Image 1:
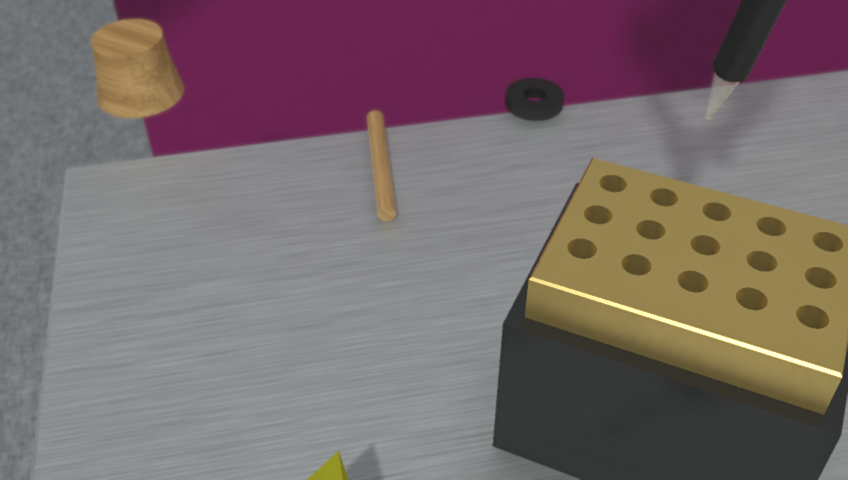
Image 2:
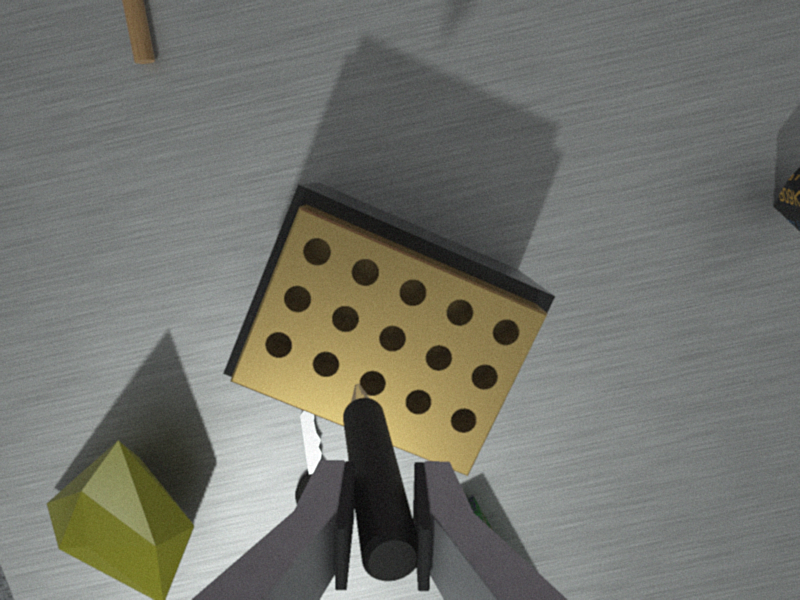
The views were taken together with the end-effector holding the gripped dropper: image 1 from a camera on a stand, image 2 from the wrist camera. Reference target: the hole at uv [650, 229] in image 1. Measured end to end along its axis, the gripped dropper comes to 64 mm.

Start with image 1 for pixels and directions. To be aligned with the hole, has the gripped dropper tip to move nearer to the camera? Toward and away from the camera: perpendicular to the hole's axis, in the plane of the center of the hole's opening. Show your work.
Image 1: tip at (707, 117), hole at (650, 229)
Image 2: tip at (357, 386), hole at (345, 319)
Let g be the gap along the axis, d the offset away from image 1's camera, and s the offset to the right in image 1
s ≈ 8.0 mm
In image 1 it looks 32.3 mm out along the axis: 0.75 g + 0.66 d - 0.01 s = 32.3
In image 2 it looks 15.4 mm out along the axis: 0.24 g - 0.97 d + 0.01 s = 15.4
Solving: g = 46.9 mm, d = -4.2 mm
Answer: No
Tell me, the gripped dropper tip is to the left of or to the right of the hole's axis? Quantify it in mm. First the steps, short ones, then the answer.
Tip at (707, 117), hole at (650, 229)
Gap along the axis ≈ 47.0 mm
Pushed straight in, it lands at (675, 244)
Its miss has a component of 27.1 px to the right
Scale that way ≈ 3.38 px/mm
Offset = 27.1 / 3.38 = 8.0 mm
Answer: Right, 8.0 mm
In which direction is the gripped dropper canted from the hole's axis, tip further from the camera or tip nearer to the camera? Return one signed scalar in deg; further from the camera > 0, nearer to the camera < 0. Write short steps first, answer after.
If it were straight, the gripped dropper would be seen about 56° from end-on
It's seen about 53° from end-on
Its rear end leans 56 - 53 = 3° nearer to the camera, so its tip points further from the camera
Answer: 3
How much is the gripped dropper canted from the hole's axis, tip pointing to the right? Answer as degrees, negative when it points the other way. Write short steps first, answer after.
Tip at (707, 117)
30 mm back along its center line: (751, 26)
If it were straight, that would be at (732, 18)
The difference has a component of 20.3 px to the right
At about 4.25 px/mm, that's 20.3 / 4.25 = 4.8 mm
Its rear end leans asin(4.8 / 30) = 9° that way, so its tip points to the left
Answer: -9
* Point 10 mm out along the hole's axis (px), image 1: (656, 205)
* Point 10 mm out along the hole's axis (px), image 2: (343, 326)
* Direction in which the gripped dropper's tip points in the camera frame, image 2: [-0.15, -0.29, 0.95]
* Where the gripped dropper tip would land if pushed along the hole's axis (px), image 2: (364, 338)
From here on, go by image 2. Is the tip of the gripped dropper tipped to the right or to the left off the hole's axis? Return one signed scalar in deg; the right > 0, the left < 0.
-8
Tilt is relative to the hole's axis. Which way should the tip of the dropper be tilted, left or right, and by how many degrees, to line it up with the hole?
Right, 8 degrees
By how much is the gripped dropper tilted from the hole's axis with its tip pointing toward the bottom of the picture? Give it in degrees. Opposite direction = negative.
-6
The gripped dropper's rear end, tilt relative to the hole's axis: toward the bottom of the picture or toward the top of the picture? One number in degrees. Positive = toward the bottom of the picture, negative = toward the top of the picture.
6
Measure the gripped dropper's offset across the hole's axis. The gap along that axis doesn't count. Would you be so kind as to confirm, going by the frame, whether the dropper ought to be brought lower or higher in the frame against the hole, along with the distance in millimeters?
Higher, 6.7 mm
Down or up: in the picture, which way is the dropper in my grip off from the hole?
down
